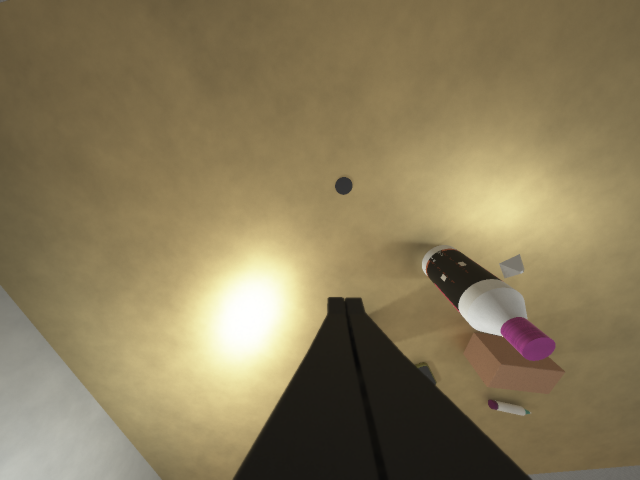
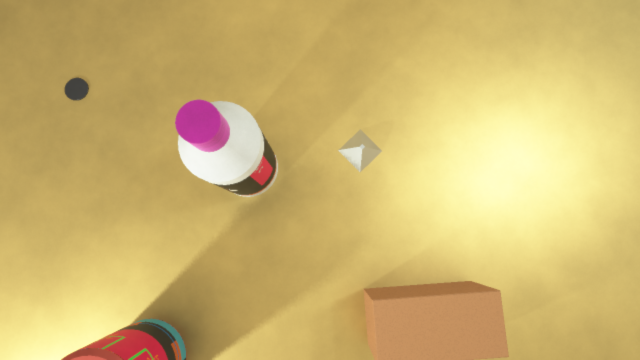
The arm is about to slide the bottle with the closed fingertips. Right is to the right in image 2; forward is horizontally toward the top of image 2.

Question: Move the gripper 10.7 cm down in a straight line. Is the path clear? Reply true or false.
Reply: true
